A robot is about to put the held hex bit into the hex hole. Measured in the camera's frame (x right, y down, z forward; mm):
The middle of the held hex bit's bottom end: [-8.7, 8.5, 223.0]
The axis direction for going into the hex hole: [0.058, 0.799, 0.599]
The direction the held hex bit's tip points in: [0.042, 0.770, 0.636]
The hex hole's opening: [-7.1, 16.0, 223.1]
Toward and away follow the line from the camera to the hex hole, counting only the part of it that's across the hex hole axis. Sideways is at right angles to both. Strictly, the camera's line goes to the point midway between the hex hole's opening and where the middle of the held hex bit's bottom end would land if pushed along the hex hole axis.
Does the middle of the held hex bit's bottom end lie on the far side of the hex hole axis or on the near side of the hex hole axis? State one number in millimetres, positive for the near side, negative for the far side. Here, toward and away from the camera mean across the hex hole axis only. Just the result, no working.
-4.5

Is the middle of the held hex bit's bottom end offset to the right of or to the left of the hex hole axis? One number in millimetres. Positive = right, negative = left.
-0.8

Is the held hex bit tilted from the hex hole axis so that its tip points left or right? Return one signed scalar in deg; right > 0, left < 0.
-1

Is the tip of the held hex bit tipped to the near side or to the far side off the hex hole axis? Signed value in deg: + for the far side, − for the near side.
3
